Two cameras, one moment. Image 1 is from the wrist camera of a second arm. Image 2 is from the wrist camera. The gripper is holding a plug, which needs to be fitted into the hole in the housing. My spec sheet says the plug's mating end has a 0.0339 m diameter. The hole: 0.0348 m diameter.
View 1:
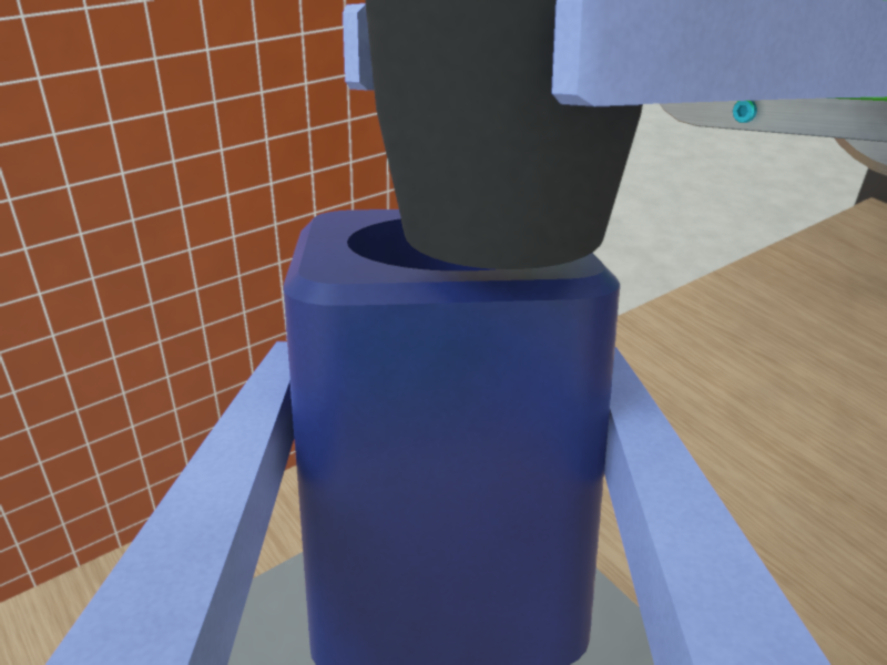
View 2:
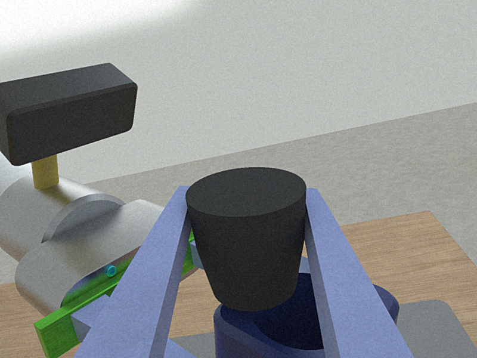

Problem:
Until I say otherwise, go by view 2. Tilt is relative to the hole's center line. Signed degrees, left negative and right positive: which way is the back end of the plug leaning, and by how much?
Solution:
-5°
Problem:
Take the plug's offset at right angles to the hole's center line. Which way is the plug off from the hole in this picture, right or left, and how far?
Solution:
Left, 16.2 mm
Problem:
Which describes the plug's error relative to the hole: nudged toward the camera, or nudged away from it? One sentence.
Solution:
It's nudged away from the camera.
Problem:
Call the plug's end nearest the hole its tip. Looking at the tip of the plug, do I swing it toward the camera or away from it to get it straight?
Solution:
Away
